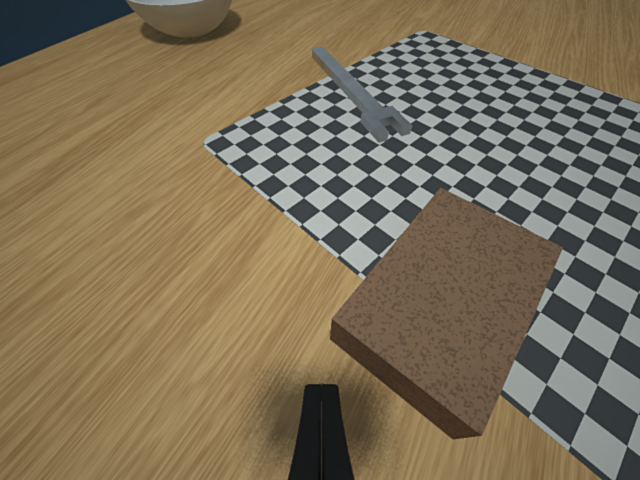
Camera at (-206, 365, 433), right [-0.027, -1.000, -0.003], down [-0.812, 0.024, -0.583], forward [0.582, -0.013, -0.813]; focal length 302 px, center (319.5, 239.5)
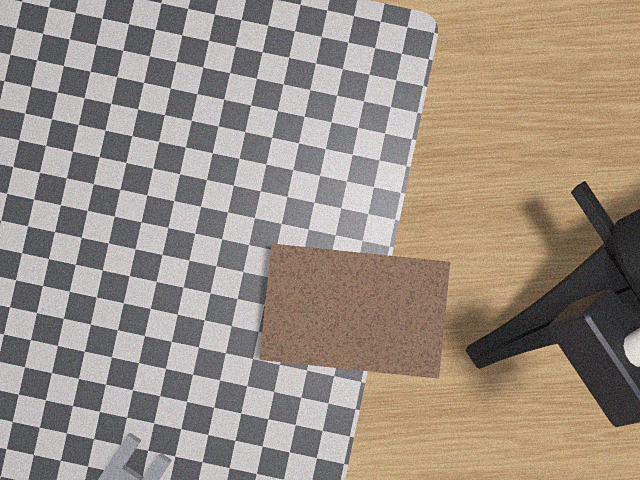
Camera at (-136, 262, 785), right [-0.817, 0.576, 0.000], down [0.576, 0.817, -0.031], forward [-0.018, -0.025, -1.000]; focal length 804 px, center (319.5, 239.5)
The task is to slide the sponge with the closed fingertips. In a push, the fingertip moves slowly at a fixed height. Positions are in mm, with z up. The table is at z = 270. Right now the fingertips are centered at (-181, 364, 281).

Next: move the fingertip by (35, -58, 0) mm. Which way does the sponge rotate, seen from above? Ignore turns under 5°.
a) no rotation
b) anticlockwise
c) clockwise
a
